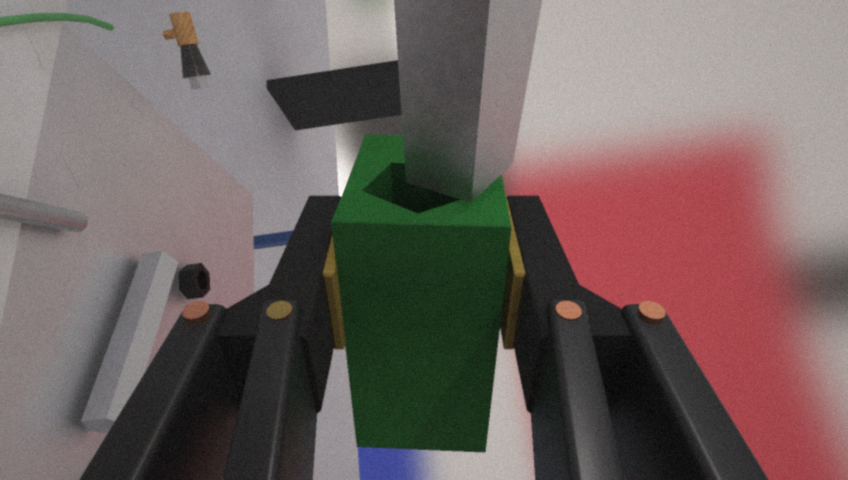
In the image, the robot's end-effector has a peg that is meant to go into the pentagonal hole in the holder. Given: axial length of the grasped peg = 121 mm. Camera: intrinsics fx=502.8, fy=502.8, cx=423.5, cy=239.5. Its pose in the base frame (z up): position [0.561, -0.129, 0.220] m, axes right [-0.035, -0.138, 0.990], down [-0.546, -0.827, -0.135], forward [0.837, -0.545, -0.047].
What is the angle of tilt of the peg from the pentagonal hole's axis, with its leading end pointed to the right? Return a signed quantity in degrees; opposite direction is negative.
0
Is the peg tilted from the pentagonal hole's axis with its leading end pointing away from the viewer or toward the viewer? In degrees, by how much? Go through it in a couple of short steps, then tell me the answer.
If it were straight, the peg would be seen about 66° from end-on
It's seen about 45° from end-on
Its rear end leans 66 - 45 = 21° toward the viewer, so its leading end points away from the viewer
So: Away, 21°
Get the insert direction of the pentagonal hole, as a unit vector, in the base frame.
[0.00, -0.99, -0.14]
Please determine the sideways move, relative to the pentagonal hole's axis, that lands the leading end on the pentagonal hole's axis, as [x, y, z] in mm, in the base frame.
[0.3, 1.1, -7.6]
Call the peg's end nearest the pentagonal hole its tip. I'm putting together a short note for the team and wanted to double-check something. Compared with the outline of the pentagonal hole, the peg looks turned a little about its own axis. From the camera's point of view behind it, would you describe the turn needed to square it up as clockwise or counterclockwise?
Clockwise
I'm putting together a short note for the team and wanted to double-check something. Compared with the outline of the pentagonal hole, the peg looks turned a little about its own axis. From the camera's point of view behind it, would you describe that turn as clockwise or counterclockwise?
Counterclockwise
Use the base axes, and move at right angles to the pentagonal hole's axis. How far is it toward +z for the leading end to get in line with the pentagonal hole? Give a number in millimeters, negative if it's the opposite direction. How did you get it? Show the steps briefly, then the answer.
Move to the right ≈ -7.7 mm, along [-0.07, -0.14, 0.99]
Move away from the viewer ≈ -0.2 mm, along [1.00, -0.01, 0.07]
z: -7.7 × 0.99 + -0.2 × 0.07 = -7.6 mm
So: -7.6
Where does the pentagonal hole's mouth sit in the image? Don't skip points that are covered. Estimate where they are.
(421, 183)
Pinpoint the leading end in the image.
(455, 160)
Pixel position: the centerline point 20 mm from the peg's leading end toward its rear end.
(459, 85)
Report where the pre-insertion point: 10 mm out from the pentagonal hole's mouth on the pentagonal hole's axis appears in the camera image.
(421, 142)
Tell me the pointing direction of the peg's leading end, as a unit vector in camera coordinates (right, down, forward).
[0.02, 0.58, 0.81]
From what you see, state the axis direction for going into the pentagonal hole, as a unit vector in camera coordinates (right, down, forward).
[0.00, 0.84, 0.55]
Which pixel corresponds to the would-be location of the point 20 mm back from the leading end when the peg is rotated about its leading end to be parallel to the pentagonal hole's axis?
(459, 68)
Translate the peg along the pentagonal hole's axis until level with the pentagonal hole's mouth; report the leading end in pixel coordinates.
(454, 183)
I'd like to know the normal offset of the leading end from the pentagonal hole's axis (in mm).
7.7 mm
